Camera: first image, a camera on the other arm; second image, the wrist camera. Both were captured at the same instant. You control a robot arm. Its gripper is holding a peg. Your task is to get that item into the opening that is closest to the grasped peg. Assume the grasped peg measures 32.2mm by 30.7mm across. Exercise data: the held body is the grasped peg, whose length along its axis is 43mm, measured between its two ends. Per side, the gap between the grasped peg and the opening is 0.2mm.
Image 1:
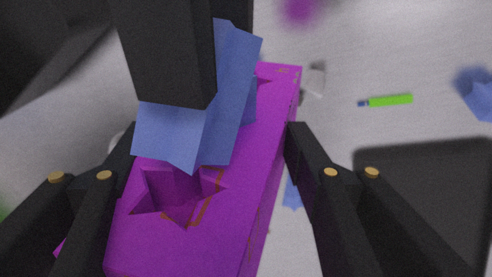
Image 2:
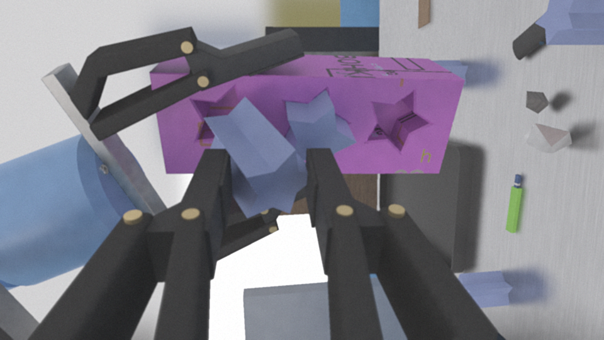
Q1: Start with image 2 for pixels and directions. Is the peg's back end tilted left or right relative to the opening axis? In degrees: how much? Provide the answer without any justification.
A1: 28° right

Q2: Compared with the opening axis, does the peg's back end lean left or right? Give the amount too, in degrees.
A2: 28° right

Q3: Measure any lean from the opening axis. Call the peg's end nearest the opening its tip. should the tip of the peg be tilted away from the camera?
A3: yes

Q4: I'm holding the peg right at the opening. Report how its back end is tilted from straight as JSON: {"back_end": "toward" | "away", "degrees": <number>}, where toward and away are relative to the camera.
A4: {"back_end": "away", "degrees": 2}
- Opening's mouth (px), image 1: (176, 187)
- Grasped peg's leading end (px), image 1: (179, 154)
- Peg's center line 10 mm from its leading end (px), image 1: (186, 126)
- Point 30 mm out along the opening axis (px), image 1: (161, 114)
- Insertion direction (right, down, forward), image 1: [0.00, 0.79, 0.61]
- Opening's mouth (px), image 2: (224, 121)
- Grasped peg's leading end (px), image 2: (234, 130)
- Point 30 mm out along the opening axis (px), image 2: (217, 149)
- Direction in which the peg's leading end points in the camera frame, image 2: [-0.52, -0.57, 0.64]
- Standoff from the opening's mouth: 11 mm
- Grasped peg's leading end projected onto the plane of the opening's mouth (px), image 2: (236, 121)
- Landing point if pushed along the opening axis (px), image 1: (183, 176)

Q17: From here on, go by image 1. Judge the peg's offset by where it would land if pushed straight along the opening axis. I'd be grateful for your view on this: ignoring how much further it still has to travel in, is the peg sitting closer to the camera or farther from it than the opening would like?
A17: farther
